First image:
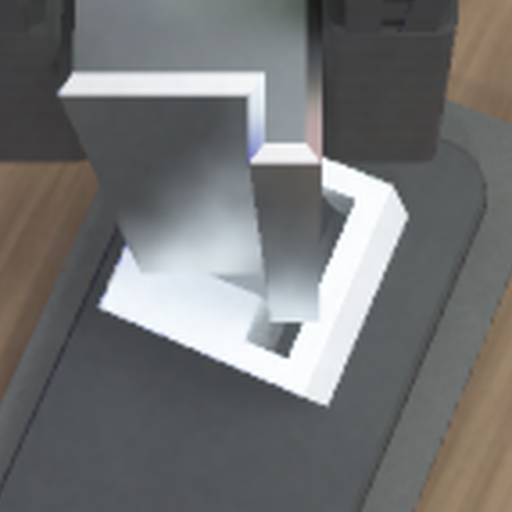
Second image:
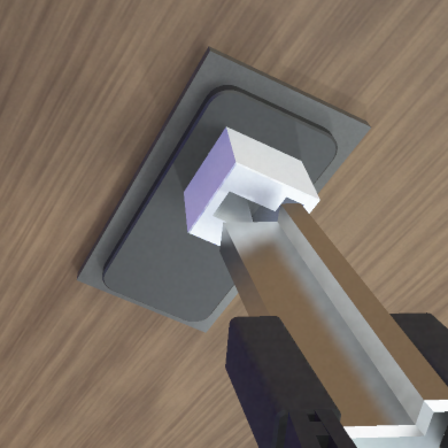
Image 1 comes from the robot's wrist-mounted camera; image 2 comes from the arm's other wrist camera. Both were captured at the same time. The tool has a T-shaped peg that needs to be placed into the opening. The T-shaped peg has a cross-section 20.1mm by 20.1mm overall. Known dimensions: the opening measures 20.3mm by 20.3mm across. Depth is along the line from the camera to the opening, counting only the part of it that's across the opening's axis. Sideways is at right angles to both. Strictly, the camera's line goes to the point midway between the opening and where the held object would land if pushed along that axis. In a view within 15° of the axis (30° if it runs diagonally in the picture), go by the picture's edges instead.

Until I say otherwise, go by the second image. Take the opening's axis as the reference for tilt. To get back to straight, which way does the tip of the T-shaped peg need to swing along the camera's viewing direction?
Toward the camera
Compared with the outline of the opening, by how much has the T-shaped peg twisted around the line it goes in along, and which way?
Anticlockwise, 24°.
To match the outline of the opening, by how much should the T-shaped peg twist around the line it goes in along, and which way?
Clockwise, 24°.
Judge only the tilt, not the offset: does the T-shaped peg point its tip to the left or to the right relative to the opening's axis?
left
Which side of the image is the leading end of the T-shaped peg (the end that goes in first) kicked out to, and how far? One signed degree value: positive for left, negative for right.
9°
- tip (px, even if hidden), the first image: (231, 236)
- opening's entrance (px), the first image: (244, 246)
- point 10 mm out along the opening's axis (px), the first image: (228, 233)
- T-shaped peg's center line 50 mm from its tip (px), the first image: (204, 101)
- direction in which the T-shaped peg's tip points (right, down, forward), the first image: [0.00, 0.30, 0.95]
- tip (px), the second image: (256, 234)
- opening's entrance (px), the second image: (252, 217)
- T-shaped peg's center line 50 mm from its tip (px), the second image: (337, 371)
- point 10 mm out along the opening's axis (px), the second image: (258, 238)
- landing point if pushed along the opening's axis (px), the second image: (252, 217)
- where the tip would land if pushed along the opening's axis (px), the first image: (244, 246)
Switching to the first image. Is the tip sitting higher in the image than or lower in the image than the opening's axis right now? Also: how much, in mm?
0.0 mm
